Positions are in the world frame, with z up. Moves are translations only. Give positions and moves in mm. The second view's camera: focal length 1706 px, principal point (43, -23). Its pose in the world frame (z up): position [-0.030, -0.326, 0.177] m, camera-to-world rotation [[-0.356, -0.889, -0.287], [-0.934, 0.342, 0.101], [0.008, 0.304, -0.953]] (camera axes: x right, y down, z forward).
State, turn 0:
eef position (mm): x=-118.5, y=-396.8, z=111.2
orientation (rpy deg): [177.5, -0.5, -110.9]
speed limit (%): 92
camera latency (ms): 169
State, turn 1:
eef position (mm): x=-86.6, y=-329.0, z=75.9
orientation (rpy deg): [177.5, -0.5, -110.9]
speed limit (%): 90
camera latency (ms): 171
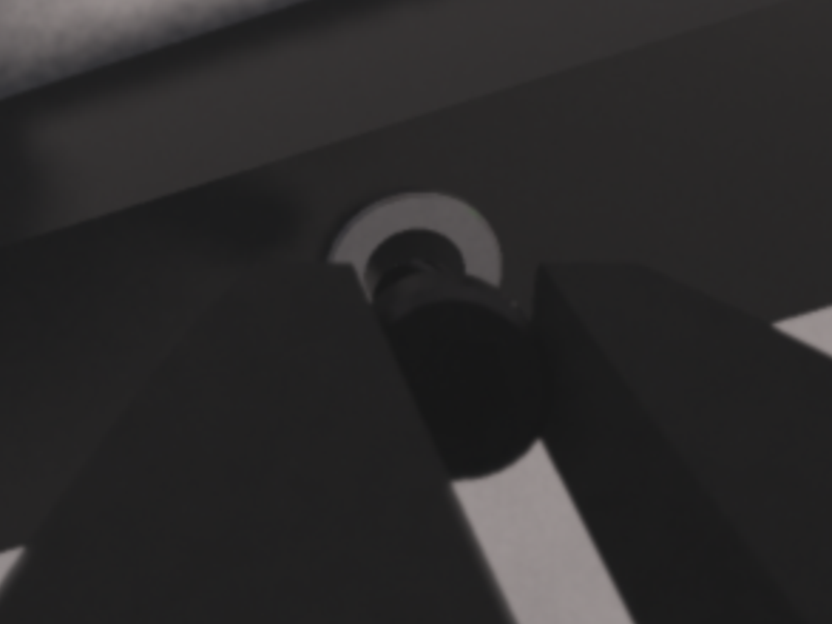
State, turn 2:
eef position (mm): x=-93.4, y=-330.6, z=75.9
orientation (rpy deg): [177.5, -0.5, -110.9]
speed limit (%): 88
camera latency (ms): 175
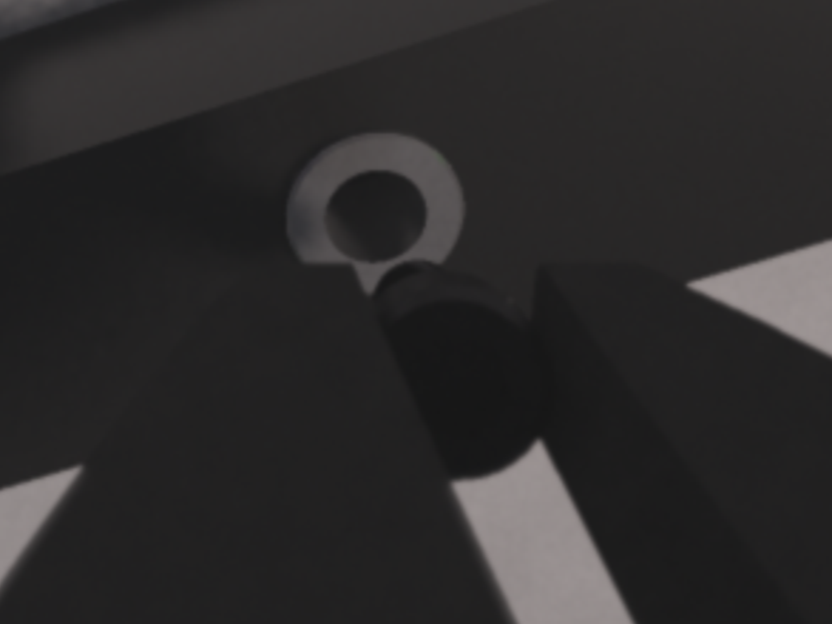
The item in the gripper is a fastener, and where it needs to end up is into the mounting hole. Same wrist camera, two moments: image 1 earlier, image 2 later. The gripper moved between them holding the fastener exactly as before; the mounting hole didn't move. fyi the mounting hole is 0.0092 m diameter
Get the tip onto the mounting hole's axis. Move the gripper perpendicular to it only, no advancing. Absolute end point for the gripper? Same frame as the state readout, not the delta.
x=-92.8, y=-330.3, z=75.9
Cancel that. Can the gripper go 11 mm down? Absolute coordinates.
x=-93.4, y=-330.6, z=64.9
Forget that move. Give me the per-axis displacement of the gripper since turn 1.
x=-6.8, y=-1.6, z=0.0
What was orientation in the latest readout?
[177.5, -0.5, -110.9]
